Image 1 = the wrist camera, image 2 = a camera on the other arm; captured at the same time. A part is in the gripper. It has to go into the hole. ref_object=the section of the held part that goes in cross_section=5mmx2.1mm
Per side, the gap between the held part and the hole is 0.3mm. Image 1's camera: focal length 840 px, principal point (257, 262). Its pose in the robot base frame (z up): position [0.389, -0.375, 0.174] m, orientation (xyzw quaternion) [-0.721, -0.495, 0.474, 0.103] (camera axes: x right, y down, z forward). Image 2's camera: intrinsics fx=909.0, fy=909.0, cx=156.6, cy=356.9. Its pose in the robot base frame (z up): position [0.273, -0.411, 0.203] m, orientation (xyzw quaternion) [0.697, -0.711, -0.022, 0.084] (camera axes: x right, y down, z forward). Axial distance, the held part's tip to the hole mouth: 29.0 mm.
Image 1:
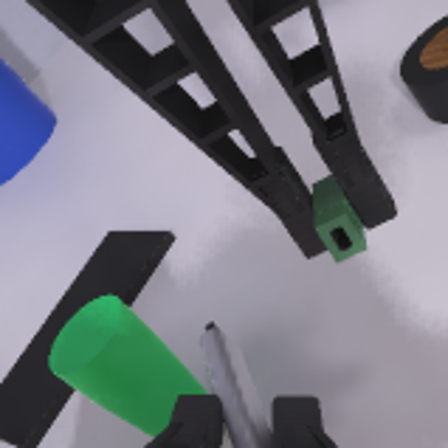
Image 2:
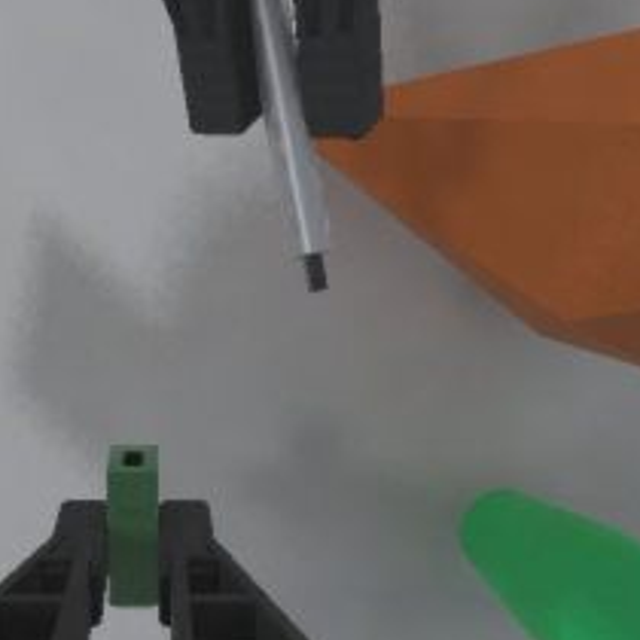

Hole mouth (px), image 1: (341, 239)
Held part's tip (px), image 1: (214, 329)
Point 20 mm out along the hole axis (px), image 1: (347, 286)
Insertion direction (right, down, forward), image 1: [0.02, -0.52, 0.85]
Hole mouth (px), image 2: (133, 458)
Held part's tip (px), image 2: (318, 291)
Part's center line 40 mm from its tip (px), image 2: (264, 3)
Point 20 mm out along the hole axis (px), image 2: (132, 335)
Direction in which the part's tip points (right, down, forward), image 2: [0.19, 0.98, 0.02]
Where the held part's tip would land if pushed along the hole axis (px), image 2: (308, 484)
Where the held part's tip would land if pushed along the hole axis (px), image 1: (222, 256)

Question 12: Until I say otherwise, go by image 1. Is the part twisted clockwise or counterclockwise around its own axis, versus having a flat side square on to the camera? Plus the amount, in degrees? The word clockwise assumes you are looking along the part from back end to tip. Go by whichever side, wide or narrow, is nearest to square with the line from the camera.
Unclear from this view: somewhere between 3° clockwise and 32° counterclockwise. A closer look or another angle would help.

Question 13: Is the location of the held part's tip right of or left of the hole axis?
Left

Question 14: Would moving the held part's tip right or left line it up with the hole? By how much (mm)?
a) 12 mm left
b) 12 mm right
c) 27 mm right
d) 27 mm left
c

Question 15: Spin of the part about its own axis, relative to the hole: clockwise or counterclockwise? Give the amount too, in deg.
Can't tell exactly from this view: probably between 25° clockwise and 10° counterclockwise. A closer look or another angle would help.

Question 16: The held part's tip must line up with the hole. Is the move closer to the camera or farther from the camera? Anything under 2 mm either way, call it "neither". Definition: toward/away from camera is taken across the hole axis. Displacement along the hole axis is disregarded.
Closer

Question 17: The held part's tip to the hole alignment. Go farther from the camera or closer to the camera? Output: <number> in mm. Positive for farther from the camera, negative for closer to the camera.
-5

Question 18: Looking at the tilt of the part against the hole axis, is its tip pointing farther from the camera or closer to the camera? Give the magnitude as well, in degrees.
Closer, 8°

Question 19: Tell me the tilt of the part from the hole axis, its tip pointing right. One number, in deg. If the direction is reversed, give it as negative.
-17

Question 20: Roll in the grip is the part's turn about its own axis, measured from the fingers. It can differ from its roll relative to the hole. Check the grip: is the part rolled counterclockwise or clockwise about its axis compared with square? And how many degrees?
Unclear from this view: probably between 8° counterclockwise and 43° counterclockwise. I'd look again from closer, or from another side.
